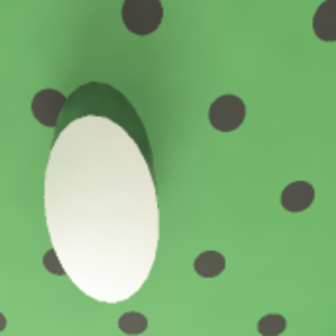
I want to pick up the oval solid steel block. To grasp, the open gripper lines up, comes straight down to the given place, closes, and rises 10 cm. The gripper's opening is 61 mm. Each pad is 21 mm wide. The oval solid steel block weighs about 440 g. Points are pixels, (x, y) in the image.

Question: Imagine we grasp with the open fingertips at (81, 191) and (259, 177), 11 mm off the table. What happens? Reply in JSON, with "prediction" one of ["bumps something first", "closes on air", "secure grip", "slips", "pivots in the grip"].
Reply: {"prediction": "bumps something first"}
